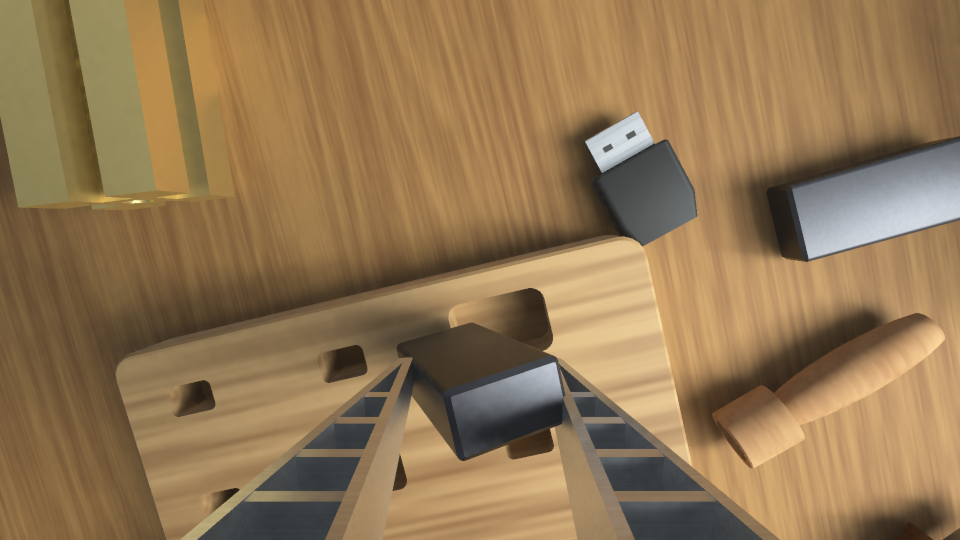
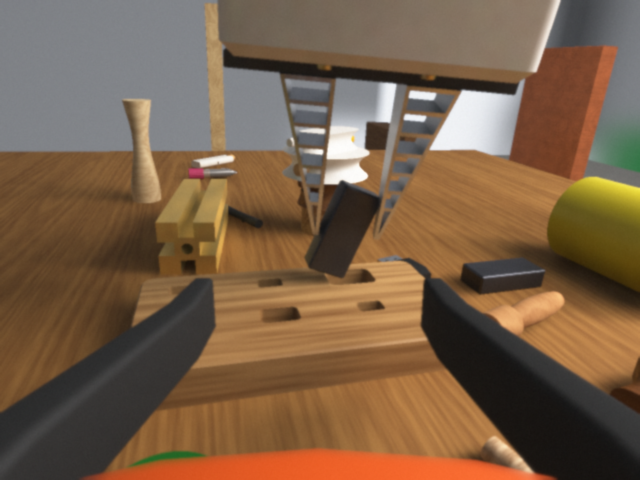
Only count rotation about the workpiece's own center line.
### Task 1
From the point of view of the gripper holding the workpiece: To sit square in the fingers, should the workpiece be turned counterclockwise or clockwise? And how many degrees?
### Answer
clockwise, 13°
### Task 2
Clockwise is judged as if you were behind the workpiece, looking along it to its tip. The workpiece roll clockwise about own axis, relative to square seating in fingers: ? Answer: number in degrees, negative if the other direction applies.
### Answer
-13
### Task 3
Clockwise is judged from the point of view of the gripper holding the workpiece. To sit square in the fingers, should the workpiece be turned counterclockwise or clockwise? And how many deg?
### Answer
clockwise, 13°
